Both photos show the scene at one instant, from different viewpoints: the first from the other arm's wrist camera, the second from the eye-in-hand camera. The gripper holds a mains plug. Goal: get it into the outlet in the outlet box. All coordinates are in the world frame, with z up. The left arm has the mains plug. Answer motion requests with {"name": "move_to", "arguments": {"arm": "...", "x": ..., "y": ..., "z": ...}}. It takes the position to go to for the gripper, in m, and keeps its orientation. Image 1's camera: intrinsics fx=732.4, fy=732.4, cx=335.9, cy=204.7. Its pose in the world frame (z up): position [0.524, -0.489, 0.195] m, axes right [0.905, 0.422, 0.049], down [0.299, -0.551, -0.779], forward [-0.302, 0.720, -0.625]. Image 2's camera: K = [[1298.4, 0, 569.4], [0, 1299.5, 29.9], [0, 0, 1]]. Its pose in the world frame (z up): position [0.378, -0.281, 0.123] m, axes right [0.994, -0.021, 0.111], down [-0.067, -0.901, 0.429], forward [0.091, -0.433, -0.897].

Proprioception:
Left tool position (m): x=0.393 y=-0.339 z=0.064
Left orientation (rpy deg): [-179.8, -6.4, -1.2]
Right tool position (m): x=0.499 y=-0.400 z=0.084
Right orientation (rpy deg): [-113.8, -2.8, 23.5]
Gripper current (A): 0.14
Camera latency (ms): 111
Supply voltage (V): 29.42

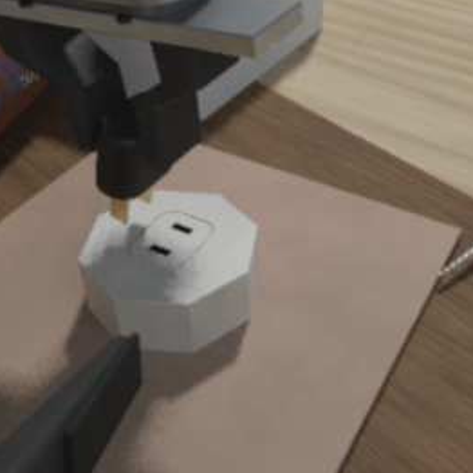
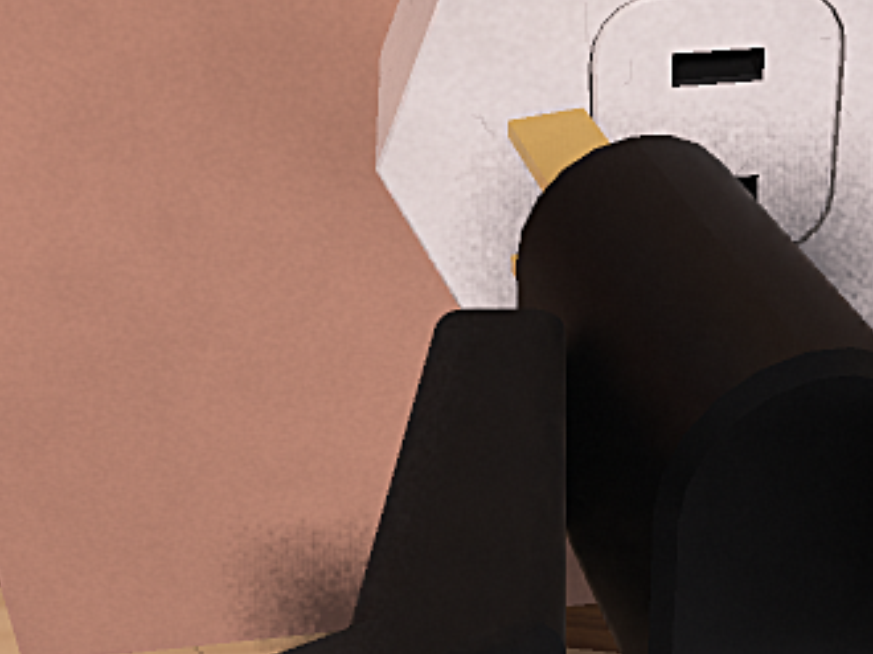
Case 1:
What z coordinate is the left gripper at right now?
0.064 m
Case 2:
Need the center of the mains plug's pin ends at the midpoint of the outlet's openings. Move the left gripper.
{"name": "move_to", "arguments": {"arm": "left", "x": 0.409, "y": -0.339, "z": 0.057}}
